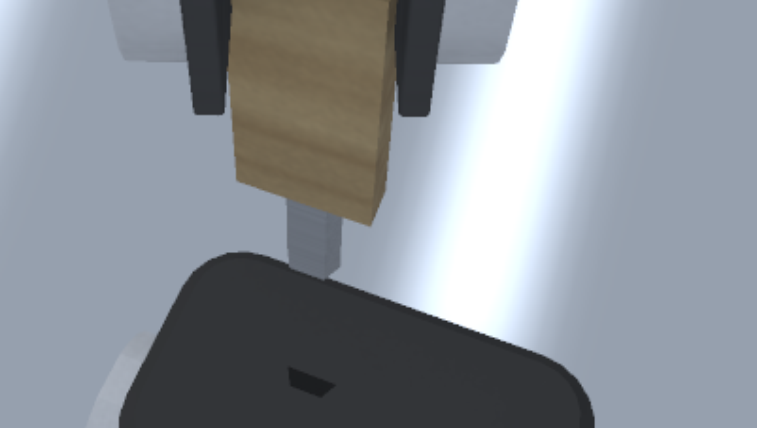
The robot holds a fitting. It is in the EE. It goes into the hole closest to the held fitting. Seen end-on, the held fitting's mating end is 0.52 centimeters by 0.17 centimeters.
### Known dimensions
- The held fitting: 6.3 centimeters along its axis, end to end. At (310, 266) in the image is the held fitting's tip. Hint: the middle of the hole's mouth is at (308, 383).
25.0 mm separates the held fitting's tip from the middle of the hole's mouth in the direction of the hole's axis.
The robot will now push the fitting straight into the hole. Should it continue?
Yes. It's lined up and straight, so slide it straight in.
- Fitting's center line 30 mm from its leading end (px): (311, 57)
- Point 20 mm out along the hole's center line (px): (310, 293)
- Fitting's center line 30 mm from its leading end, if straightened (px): (314, 57)
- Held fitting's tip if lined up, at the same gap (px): (311, 266)
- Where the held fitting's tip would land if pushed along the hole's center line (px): (307, 383)
